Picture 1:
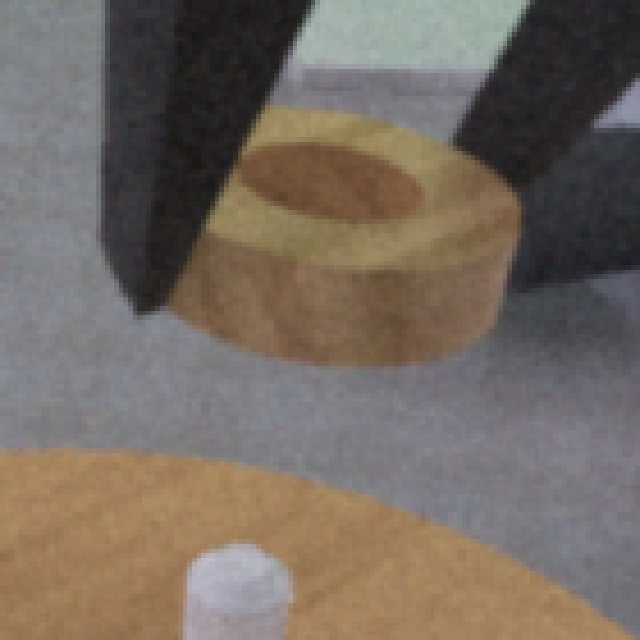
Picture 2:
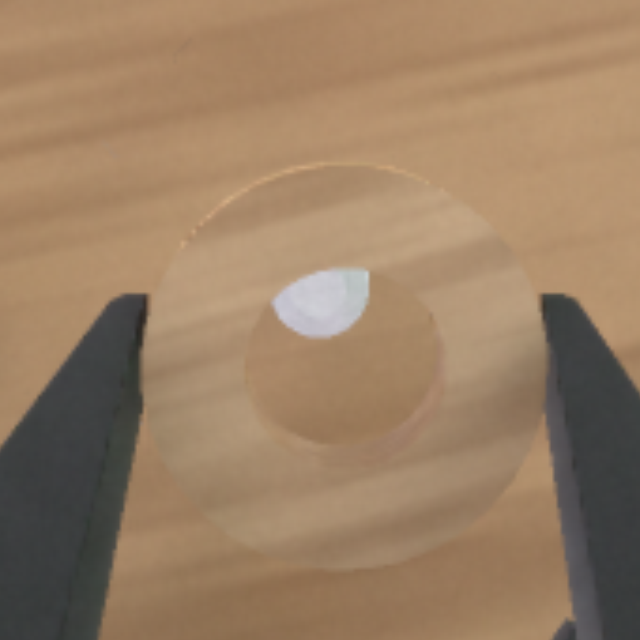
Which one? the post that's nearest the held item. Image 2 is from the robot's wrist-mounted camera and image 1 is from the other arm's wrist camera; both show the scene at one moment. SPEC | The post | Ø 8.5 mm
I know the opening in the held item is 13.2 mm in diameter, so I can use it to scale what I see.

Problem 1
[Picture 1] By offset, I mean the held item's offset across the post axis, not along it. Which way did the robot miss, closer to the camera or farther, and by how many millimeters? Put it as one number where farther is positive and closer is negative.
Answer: +0.6 mm

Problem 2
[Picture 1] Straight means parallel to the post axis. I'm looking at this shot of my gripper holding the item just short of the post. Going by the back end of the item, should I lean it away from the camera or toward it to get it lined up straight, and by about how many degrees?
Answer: Toward the camera, 2°

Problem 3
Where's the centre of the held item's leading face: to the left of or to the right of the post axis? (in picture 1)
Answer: Right

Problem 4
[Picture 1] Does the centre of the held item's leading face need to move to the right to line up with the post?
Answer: No

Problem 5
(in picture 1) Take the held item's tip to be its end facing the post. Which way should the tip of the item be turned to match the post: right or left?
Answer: Right
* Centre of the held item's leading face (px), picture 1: (313, 275)
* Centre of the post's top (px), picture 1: (242, 561)
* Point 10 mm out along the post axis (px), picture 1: (253, 460)
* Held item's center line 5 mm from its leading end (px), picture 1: (325, 210)
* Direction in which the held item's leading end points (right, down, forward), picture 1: [-0.13, 0.81, 0.57]
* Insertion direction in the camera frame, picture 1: [-0.09, 0.80, 0.59]
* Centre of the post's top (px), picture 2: (318, 291)
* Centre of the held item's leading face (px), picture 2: (342, 351)
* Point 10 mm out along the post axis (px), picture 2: (314, 305)
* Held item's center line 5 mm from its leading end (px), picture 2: (344, 363)
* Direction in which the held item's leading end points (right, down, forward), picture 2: [-0.06, -0.06, 1.00]
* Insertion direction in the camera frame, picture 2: [0.00, -0.06, 1.00]
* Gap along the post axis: 26.2 mm
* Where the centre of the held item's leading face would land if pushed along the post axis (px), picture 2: (348, 304)
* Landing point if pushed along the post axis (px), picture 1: (275, 561)

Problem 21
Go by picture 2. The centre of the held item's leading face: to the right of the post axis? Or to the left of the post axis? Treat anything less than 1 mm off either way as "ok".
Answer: Right

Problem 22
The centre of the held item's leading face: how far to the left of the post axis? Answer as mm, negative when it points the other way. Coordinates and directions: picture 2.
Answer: -2.5
